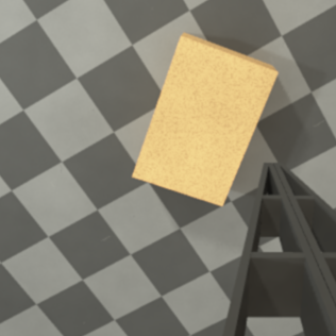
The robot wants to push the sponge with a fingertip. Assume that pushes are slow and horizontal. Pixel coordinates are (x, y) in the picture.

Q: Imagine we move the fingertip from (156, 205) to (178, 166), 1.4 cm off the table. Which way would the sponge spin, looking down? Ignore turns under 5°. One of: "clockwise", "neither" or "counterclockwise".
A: neither
